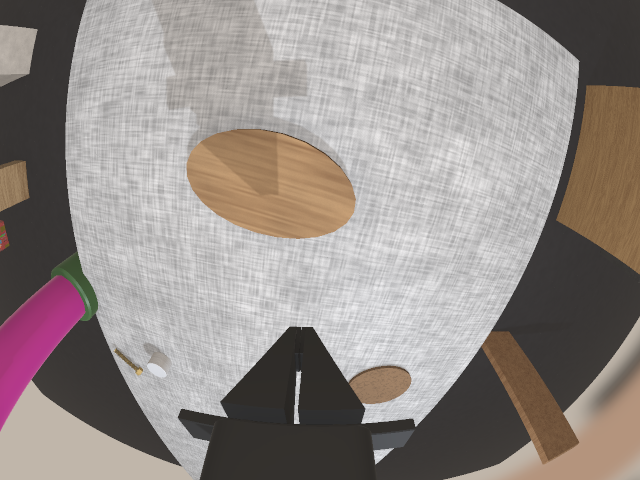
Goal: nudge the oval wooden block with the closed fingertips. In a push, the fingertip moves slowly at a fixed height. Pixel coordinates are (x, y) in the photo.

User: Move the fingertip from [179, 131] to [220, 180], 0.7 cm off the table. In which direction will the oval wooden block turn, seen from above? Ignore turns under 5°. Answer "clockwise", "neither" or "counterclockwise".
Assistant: counterclockwise
